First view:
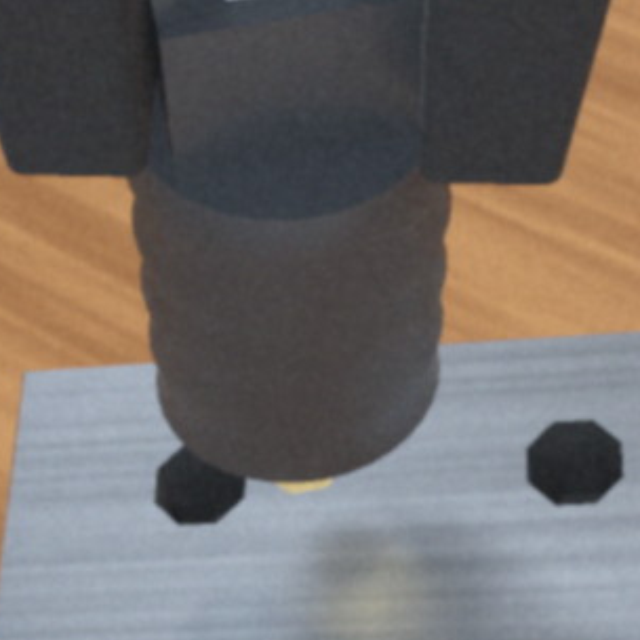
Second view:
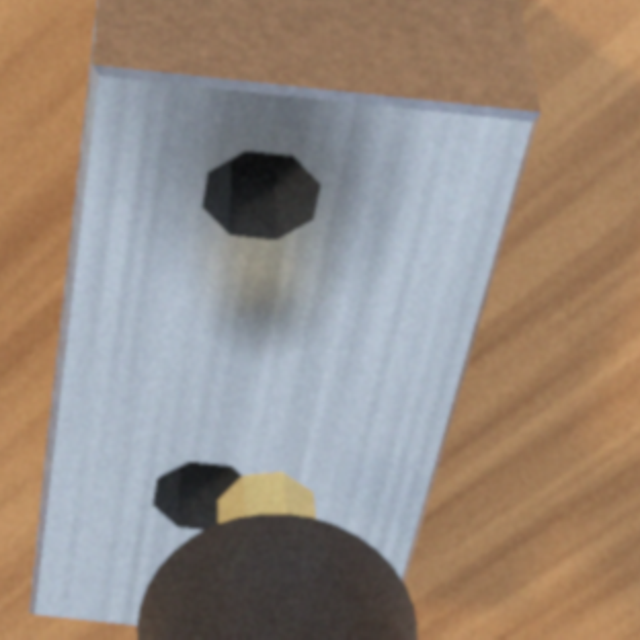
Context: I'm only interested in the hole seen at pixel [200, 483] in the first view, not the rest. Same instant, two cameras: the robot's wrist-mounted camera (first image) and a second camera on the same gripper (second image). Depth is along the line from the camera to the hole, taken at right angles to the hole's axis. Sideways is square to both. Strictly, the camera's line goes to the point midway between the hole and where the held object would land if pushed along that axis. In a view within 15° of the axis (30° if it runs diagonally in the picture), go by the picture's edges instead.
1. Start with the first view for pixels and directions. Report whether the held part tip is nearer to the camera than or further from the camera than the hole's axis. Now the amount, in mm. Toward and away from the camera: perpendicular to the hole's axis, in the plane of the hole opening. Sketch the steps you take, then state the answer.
The first view: tip at (301, 454), hole at (200, 483)
The second view: tip at (267, 508), hole at (204, 496)
Let g be the gap along the axis, d the offset away from the first view's camera, and s the offset to the right in the first view
s ≈ 8.0 mm
In the first view it looks -1.3 mm out along the axis: 0.52 g + 0.85 d - 0.04 s = -1.3
In the second view it looks 0.7 mm out along the axis: 0.75 g + 0.19 d - 0.63 s = 0.7
Solving: g = 9.4 mm, d = -6.9 mm
Answer: Nearer, 6.9 mm
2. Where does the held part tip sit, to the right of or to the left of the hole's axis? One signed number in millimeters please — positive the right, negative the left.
8.0
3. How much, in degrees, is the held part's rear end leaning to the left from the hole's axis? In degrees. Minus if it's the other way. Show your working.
Tip at (301, 454)
30 mm back along its center line: (292, 229)
If it were straight, that would be at (213, 226)
The difference has a component of 70.7 px to the right
At about 15.86 px/mm, that's 70.7 / 15.86 = 4.5 mm
Its rear end leans asin(4.5 / 30) = 9° that way, so its tip points to the left
Answer: -9
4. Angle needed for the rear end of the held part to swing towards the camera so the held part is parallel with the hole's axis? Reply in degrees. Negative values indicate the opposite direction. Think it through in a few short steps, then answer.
Tip at (301, 454)
30 mm back along its center line: (292, 229)
If it were straight, that would be at (213, 226)
The difference has a component of 29.4 px nearer to the camera
At about 12.72 px/mm, that's 29.4 / 12.72 = 2.3 mm
Its rear end leans asin(2.3 / 30) = 4° that way, so its tip points further from the camera
Answer: -4
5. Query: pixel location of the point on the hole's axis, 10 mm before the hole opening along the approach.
(171, 421)
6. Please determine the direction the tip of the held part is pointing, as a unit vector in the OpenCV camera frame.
[0.02, 0.54, 0.84]
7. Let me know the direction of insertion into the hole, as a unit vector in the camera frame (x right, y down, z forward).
[0.18, 0.55, 0.82]
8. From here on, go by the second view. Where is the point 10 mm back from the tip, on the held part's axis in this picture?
(274, 611)
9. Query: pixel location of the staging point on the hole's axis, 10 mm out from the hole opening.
(202, 605)
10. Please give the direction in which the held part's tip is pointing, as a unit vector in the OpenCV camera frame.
[0.05, -0.47, 0.88]
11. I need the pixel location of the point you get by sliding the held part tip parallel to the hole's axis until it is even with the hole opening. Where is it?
(265, 408)
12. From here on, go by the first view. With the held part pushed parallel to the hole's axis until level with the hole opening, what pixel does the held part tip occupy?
(323, 511)
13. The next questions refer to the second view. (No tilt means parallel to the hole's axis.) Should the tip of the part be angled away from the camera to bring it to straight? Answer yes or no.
no
